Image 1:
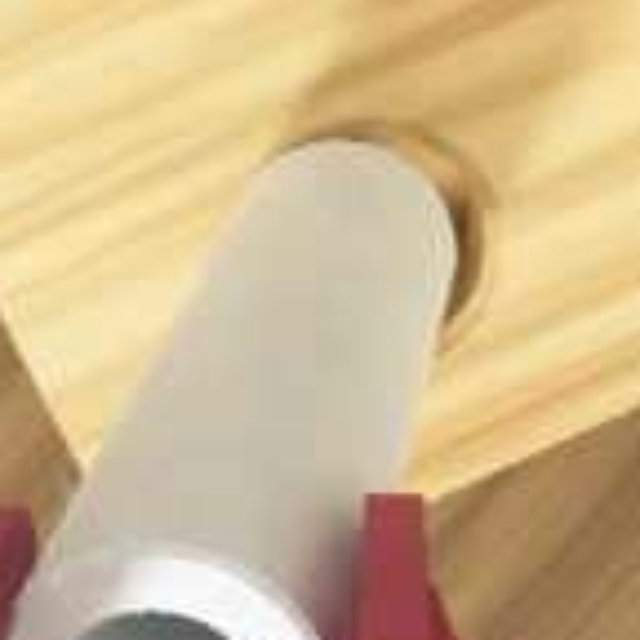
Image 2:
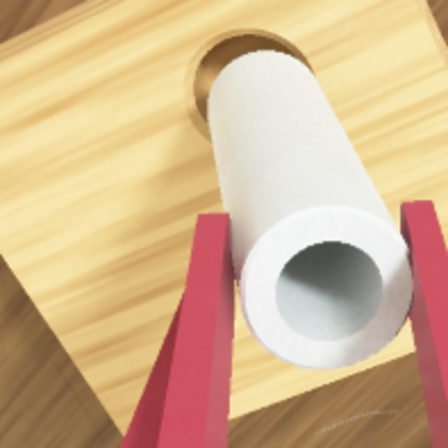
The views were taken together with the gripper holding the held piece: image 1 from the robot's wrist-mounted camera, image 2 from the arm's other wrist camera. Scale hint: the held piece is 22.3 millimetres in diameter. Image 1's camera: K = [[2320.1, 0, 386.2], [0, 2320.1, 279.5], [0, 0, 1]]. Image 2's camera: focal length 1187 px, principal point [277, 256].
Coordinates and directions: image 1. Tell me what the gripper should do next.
Swing the held piece's tail end 10 deg right and 6 deg up in the image, pivoting on its tip. Shift the held piece 3 mm right and 1 mm down in the image. Then slide it straight in.
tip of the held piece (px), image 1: [342, 249]
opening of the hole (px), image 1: [373, 249]
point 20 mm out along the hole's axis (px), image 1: [387, 297]
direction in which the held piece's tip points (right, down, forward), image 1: [0.11, -0.34, 0.94]
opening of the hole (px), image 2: [250, 94]
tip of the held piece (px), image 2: [265, 108]
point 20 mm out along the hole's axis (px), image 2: [239, 133]
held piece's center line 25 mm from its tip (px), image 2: [278, 145]
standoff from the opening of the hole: 5 mm
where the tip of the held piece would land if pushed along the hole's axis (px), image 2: [267, 99]
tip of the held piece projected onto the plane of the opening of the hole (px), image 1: [340, 238]
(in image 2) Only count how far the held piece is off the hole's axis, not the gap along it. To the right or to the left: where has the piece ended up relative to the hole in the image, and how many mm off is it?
To the right, 4 mm
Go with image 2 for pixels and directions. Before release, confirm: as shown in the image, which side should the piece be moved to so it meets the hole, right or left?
Left
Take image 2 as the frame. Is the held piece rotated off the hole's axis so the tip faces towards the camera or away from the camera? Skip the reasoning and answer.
away
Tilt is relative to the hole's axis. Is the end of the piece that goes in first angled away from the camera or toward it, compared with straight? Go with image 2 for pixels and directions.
away
